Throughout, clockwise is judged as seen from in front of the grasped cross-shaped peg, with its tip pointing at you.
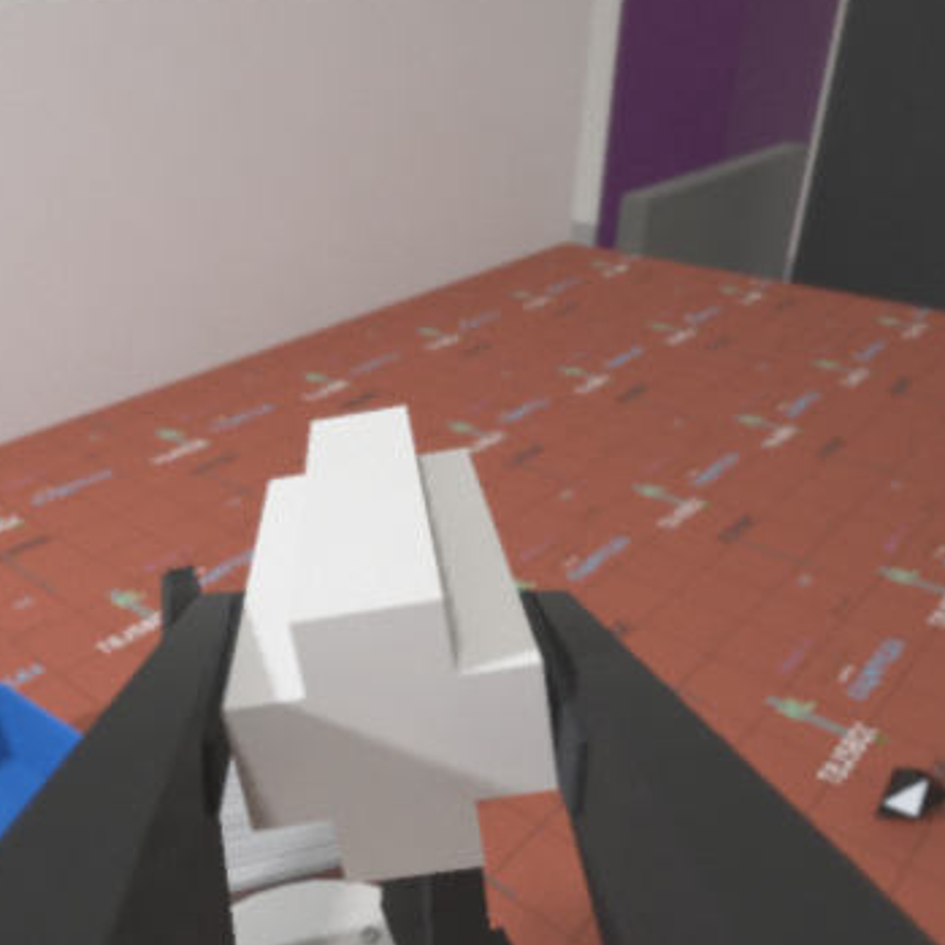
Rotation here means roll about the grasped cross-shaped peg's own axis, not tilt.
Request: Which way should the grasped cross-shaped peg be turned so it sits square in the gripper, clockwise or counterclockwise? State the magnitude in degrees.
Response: 10 deg counterclockwise

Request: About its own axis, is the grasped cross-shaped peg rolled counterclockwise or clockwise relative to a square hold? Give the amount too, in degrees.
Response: 10 deg clockwise
